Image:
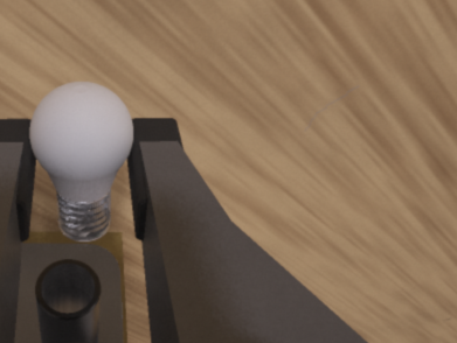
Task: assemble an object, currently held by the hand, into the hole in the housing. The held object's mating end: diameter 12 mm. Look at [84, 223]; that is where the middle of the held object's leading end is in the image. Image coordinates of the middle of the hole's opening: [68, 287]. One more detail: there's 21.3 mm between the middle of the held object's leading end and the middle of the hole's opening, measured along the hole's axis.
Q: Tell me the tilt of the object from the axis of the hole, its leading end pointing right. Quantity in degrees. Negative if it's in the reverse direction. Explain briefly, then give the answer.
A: Leading end at [84, 223]
30 mm back along its center line: [80, 112]
If it were straight, that would be at [85, 131]
The difference has a component of 3.7 px left
At about 5.3 px/mm, that's 3.7 / 5.3 = 0.7 mm
Its tail end leans asin(0.7 / 30) = 1° that way, so its leading end points right
Answer: +1

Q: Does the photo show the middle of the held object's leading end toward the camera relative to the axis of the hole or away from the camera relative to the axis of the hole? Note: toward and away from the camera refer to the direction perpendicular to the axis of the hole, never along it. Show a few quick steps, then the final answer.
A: Leading end at [84, 223], hole at [68, 287]
Gap along the axis ≈ 21.3 mm
Pushed straight in, it lands at [84, 271]
Its miss has a component of 16.0 px away from the camera
Scale that way ≈ 3.63 px/mm
Offset = 16.0 / 3.63 = 4.4 mm
Answer: away

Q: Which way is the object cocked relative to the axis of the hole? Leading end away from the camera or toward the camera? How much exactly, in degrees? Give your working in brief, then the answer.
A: Leading end at [84, 223]
30 mm back along its center line: [80, 112]
If it were straight, that would be at [85, 131]
The difference has a component of 21.1 px away from the camera
At about 3.74 px/mm, that's 21.1 / 3.74 = 5.6 mm
Its tail end leans asin(5.6 / 30) = 11° that way, so its leading end points toward the camera
Answer: toward, 11°

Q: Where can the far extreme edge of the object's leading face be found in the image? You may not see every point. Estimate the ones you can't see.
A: [84, 206]
